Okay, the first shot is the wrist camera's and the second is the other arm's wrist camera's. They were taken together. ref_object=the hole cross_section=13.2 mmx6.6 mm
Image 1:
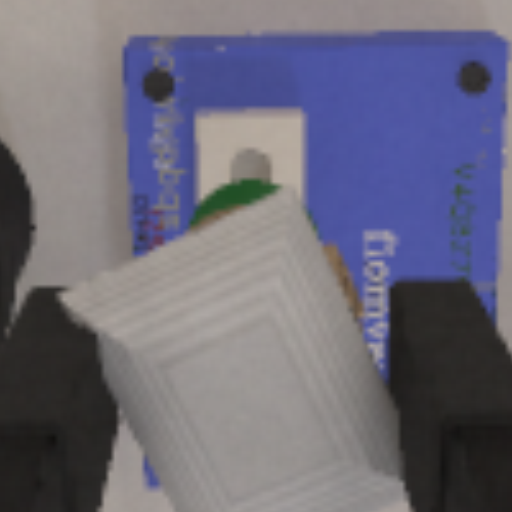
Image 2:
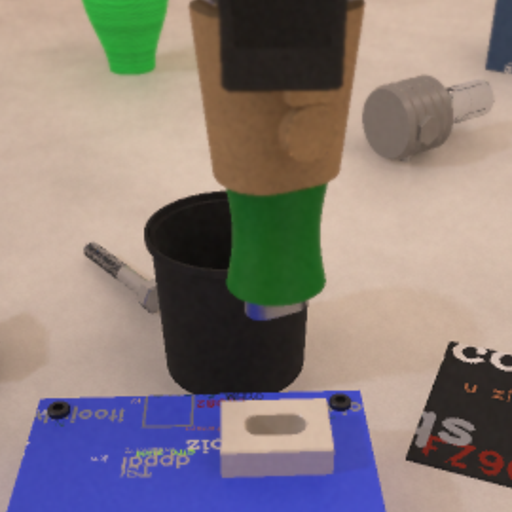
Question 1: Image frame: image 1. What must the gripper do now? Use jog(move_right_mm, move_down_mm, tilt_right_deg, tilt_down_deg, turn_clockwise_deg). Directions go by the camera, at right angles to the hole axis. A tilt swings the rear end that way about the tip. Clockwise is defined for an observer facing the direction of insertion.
jog(-0.2, 0.0, 1, 0, 24)

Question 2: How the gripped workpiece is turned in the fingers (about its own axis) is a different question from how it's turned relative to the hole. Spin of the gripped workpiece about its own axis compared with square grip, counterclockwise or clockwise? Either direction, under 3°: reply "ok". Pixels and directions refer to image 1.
Counterclockwise
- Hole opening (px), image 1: (250, 191)
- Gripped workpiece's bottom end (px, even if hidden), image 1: (253, 237)
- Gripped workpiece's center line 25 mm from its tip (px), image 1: (252, 288)
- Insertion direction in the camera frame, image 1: [-0.01, -0.37, 0.93]
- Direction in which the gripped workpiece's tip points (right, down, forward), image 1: [0.00, -0.37, 0.93]
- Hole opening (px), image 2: (275, 423)
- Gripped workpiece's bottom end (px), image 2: (276, 308)
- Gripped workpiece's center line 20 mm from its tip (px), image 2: (276, 213)
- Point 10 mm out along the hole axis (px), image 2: (275, 387)
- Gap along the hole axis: 29.5 mm
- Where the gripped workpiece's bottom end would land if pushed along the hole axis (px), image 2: (275, 424)
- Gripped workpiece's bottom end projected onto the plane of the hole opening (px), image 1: (251, 190)
